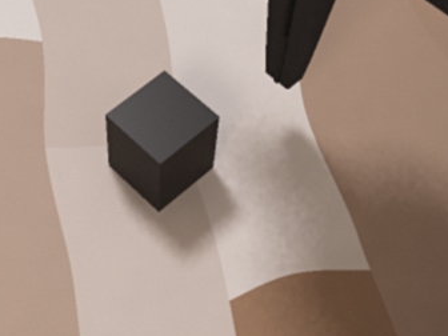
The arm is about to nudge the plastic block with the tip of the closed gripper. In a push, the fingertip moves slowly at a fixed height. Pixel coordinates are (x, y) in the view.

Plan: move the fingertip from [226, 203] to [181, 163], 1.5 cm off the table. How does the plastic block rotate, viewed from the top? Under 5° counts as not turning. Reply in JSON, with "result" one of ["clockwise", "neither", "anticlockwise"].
{"result": "neither"}
